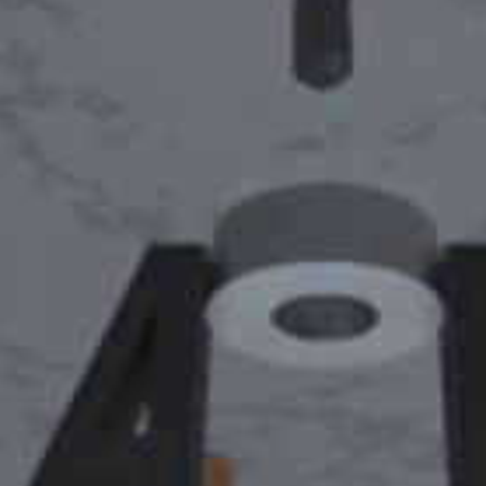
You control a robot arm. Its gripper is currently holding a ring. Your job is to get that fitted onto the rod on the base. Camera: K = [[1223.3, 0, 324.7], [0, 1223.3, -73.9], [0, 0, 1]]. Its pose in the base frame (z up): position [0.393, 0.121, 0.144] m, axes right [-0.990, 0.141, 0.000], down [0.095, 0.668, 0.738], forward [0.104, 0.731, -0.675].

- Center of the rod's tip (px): (322, 81)
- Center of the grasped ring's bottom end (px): (325, 239)
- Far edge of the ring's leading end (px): (325, 291)
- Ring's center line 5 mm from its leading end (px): (325, 287)
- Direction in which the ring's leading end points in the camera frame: [0.00, -0.74, 0.68]
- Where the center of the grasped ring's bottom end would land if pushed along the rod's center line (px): (325, 118)

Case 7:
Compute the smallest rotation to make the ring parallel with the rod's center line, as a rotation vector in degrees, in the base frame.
[0, 0, 0]

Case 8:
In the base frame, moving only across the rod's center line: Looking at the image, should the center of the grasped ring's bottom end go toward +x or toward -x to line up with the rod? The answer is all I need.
-x

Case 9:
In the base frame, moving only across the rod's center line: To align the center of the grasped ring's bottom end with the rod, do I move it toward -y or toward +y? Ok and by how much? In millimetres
-y, 7 mm

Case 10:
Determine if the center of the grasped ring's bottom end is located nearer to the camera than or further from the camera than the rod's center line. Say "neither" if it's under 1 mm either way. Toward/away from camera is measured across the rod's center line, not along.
Further

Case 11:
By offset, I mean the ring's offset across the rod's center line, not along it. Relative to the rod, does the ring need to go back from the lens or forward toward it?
Forward toward the lens, 7 mm.
